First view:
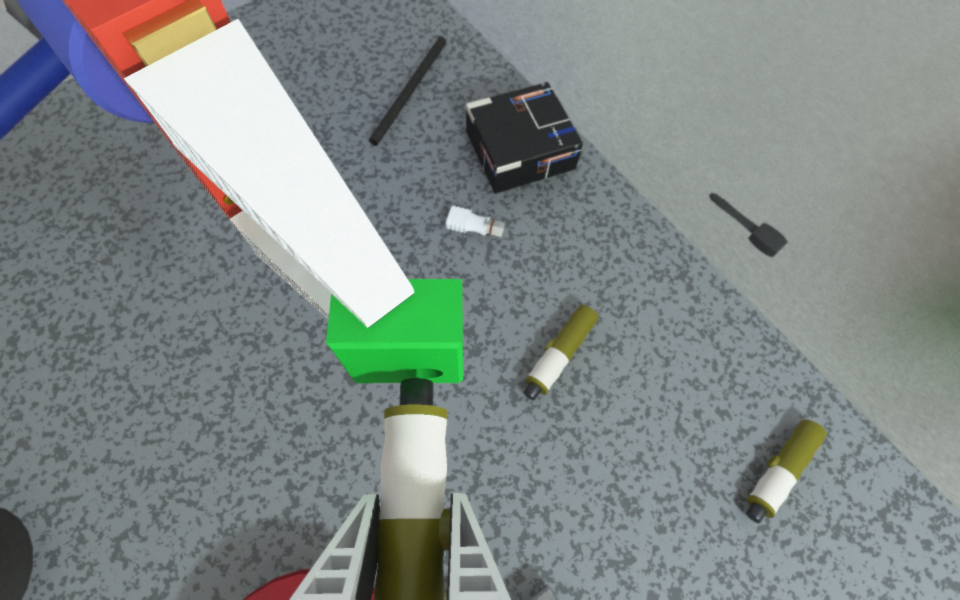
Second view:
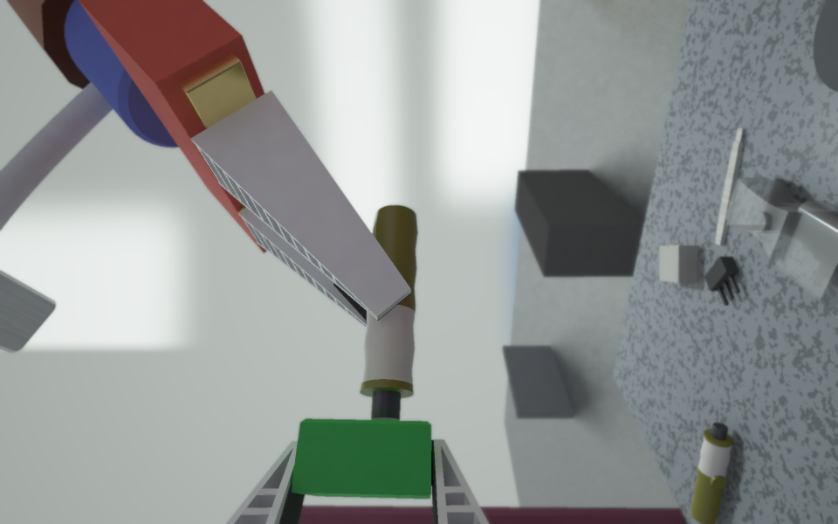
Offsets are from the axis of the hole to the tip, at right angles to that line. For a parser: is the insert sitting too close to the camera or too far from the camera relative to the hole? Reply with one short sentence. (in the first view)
It is too close to the camera.
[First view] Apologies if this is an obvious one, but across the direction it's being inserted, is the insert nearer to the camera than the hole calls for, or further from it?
nearer
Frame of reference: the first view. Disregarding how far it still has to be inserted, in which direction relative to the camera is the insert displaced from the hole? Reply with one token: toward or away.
toward
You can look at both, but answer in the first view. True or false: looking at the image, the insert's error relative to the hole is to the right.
False
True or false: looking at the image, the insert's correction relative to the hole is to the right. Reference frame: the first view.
True
